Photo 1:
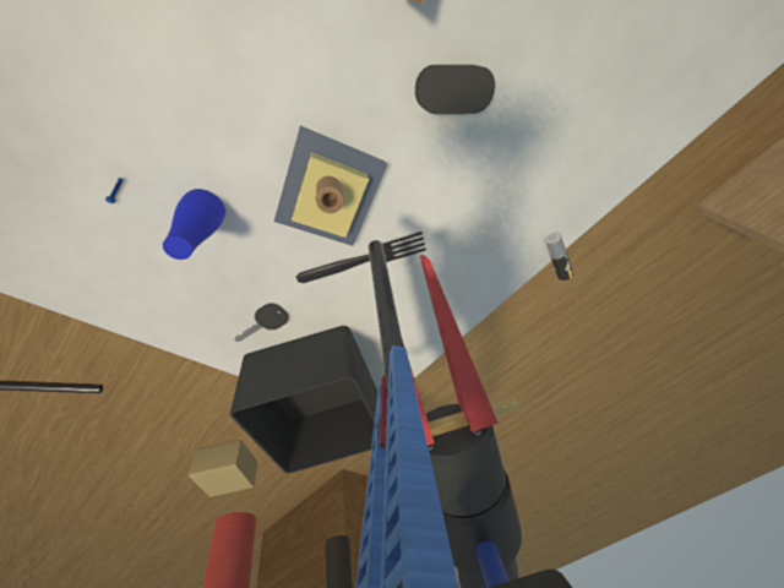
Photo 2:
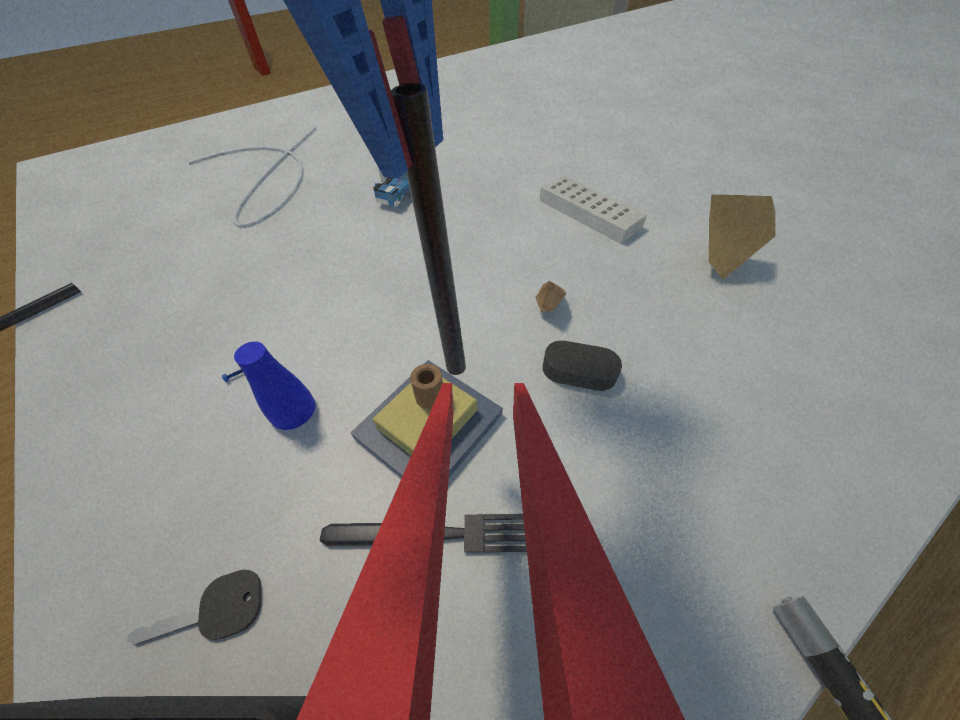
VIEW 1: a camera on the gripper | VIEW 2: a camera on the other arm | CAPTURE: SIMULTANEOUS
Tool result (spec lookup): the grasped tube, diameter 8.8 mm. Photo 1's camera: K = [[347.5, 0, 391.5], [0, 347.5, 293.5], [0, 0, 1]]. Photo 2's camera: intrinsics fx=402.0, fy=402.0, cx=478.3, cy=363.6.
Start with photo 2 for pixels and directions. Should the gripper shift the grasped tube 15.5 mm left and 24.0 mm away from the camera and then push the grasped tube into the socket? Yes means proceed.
No. Tilt the grasped tube's rear end 2° right, pivoting on its tip. Then make that move, and guide it straight in.
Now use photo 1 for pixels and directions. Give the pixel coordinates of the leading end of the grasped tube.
(375,246)
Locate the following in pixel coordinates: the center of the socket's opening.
(329,200)
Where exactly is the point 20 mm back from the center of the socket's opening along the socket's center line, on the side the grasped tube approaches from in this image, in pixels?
(330,213)
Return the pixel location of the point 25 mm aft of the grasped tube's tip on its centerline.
(379,269)
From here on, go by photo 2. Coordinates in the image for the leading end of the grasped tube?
(456,367)
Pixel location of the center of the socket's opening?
(425,375)
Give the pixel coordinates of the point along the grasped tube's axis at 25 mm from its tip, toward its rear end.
(449,329)
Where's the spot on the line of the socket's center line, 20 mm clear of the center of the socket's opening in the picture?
(421,353)
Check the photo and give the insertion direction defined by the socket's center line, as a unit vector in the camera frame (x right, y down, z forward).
[0.02, 0.60, 0.80]
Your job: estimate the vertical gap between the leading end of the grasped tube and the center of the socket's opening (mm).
35.4
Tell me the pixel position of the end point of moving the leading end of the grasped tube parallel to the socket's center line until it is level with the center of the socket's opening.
(460,407)
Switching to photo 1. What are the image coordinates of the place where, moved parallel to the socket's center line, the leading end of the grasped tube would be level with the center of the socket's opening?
(368,220)
